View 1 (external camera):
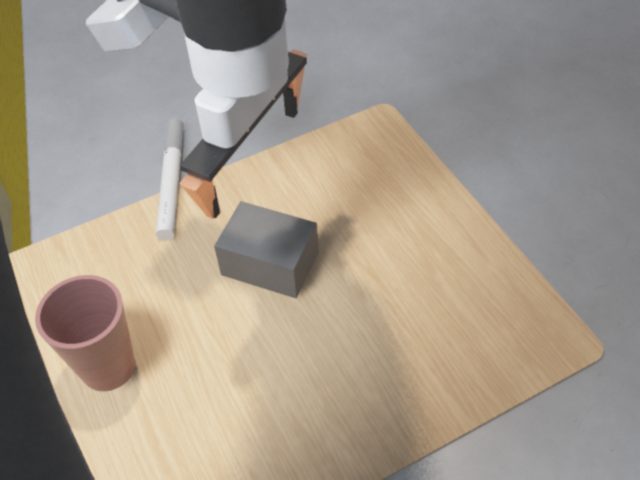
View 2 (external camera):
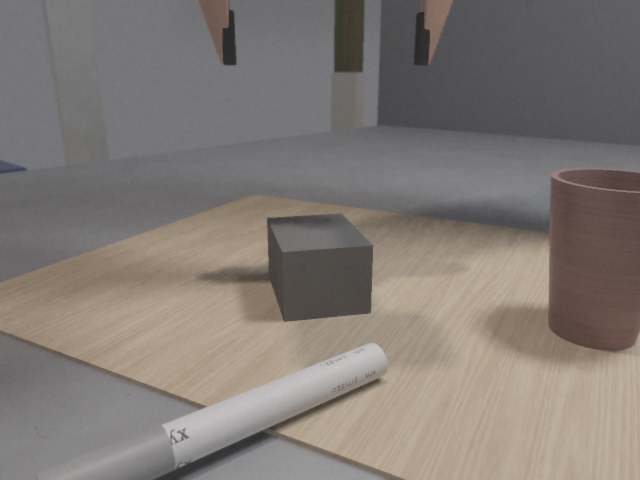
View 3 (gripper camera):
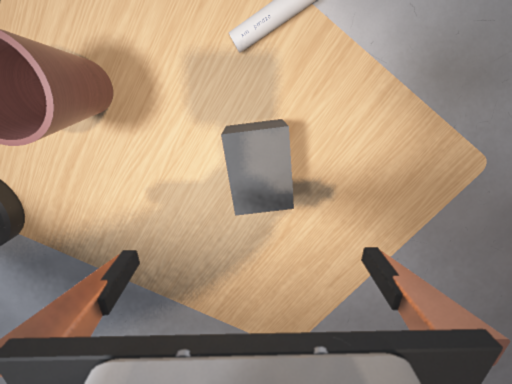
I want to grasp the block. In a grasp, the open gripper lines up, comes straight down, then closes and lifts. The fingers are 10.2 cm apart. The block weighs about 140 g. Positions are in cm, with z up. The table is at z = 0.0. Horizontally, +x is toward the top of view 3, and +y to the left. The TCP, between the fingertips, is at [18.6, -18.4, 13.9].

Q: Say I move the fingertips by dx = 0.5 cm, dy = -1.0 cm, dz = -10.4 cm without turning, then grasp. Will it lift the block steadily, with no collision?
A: Yes
